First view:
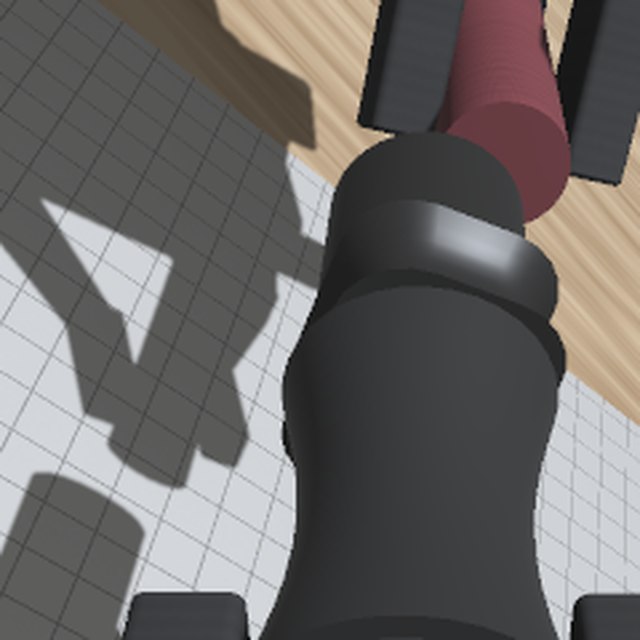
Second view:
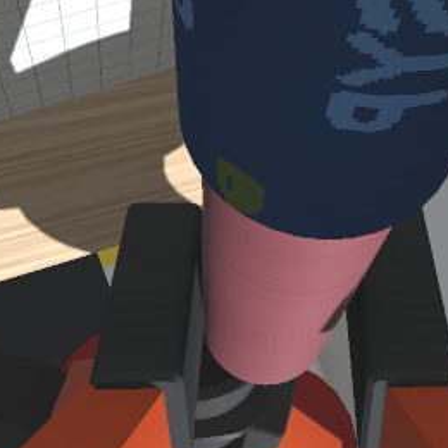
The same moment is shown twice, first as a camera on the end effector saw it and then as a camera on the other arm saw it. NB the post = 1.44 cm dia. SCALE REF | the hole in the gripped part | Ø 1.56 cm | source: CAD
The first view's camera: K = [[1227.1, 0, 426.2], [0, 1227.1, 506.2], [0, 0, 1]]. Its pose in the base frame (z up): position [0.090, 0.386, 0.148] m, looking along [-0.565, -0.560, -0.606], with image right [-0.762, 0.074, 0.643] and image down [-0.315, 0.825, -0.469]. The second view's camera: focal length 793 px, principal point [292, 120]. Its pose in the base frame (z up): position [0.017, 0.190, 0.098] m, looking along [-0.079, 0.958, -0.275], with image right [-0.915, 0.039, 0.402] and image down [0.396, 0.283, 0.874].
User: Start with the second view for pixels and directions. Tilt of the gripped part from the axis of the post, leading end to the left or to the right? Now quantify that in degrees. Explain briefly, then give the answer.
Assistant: Leading end at [199, 324]
50 mm back along its center line: [198, 382]
If it were straight, that would be at [201, 394]
The difference has a component of 4.1 px to the left
At about 5.47 px/mm, that's 4.1 / 5.47 = 0.7 mm
Its back end leans asin(0.7 / 50) = 1° that way, so its leading end points to the right
=> right, 1°
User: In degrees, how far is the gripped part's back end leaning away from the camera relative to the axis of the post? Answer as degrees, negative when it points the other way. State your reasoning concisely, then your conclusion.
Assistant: Leading end at [199, 324]
50 mm back along its center line: [198, 382]
If it were straight, that would be at [201, 394]
The difference has a component of 11.2 px further from the camera
At about 5.69 px/mm, that's 11.2 / 5.69 = 2.0 mm
Its back end leans asin(2.0 / 50) = 2° that way, so its leading end points nearer to the camera
=> 2
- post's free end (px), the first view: [502, 167]
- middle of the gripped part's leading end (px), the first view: [426, 220]
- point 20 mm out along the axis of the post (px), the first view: [513, 266]
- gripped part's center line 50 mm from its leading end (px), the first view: [412, 599]
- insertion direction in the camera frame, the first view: [0.00, -0.67, 0.74]
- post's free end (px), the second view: [266, 319]
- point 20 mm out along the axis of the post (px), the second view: [256, 357]
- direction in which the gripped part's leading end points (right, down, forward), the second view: [0.11, -0.44, -0.89]
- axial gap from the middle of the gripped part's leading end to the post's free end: 11.3 mm
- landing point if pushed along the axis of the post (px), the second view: [199, 299]
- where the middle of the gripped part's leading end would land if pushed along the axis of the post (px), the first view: [426, 167]
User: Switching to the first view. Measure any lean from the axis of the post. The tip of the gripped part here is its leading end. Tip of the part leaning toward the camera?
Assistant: Yes
